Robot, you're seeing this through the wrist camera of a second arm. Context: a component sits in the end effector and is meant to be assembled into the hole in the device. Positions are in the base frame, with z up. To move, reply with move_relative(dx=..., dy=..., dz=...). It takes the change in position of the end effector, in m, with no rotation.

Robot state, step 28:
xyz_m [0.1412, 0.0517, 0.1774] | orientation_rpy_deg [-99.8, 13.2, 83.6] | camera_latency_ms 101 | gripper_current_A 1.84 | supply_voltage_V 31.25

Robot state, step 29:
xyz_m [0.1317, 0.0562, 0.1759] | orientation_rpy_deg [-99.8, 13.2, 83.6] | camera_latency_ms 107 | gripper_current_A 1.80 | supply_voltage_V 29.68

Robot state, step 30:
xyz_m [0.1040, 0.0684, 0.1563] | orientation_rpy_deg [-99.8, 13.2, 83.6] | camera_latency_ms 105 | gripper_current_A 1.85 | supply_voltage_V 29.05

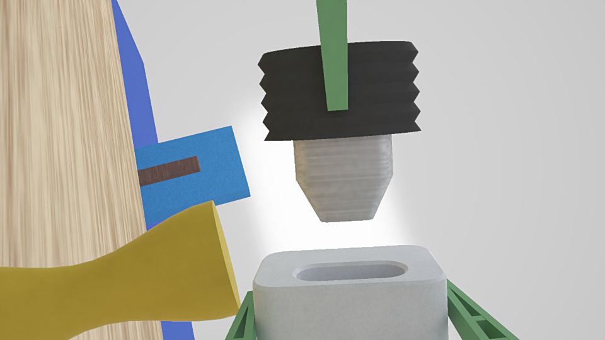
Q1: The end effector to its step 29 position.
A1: move_relative(dx=0.0277, dy=-0.0122, dz=0.0196)
